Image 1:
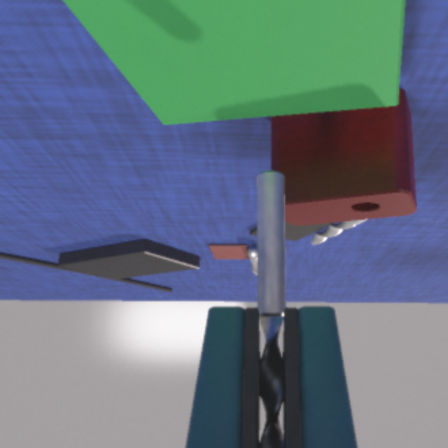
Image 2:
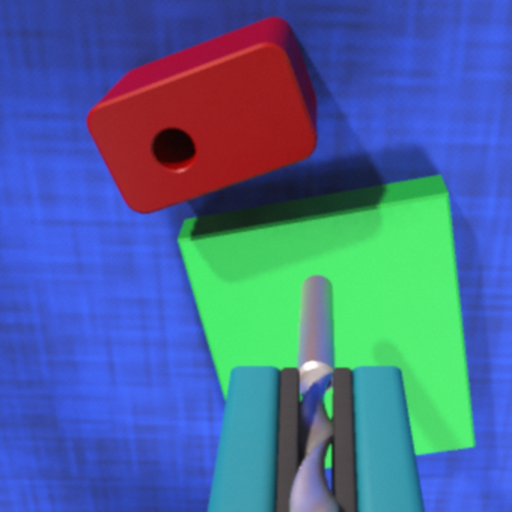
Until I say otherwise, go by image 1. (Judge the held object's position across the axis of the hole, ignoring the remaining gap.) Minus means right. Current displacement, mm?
20.8 mm
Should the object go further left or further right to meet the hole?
right
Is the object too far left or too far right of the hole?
left
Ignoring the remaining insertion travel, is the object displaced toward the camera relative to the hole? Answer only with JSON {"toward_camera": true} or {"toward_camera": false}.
{"toward_camera": true}
